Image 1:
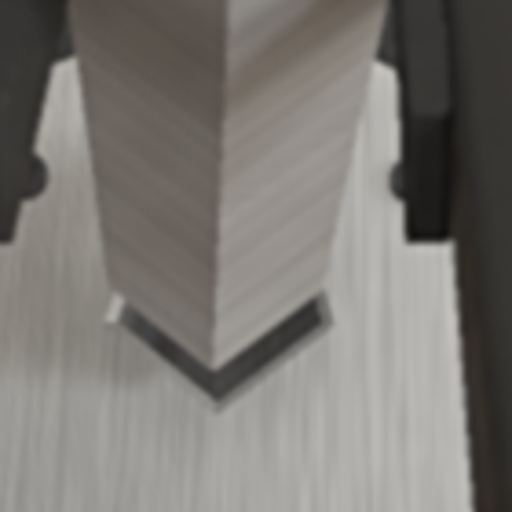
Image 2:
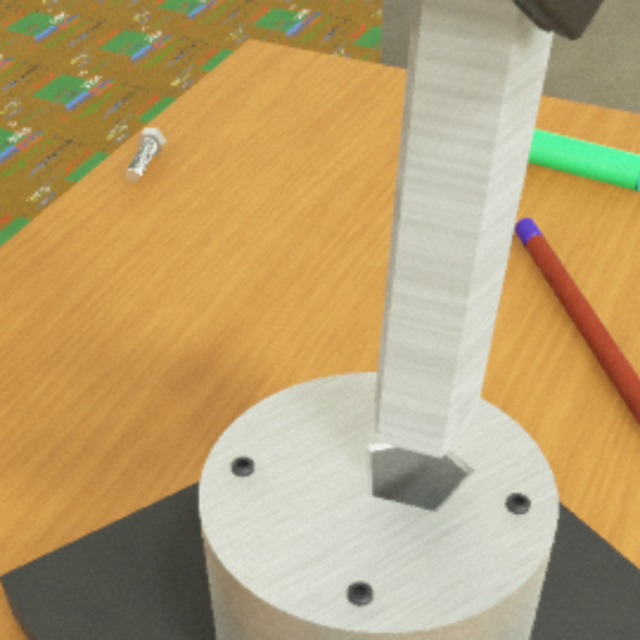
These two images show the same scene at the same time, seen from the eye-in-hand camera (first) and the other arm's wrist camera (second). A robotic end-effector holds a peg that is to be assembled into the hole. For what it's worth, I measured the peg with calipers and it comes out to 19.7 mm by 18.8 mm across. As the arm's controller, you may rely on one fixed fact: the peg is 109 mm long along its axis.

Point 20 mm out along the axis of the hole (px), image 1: (213, 235)
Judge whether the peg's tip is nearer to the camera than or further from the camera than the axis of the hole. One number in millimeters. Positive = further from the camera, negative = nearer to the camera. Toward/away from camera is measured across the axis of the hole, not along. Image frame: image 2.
0.1
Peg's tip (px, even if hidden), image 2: (419, 424)
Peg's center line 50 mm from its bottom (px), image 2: (453, 189)
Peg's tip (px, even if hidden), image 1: (216, 254)
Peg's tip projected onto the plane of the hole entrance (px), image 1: (220, 283)
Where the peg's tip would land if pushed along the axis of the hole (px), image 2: (415, 470)
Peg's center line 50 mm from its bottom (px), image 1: (223, 87)
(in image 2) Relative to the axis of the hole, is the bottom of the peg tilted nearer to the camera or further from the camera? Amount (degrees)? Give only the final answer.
Further, 1°
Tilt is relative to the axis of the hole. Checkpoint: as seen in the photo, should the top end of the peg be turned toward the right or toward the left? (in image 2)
left
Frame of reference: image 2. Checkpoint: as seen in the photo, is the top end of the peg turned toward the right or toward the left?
right
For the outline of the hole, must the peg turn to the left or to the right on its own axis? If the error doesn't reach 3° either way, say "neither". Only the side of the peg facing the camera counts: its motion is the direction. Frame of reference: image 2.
neither
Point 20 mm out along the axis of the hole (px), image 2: (421, 393)
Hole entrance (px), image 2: (415, 470)
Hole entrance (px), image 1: (221, 284)
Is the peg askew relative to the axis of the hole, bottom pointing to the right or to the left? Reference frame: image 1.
Left
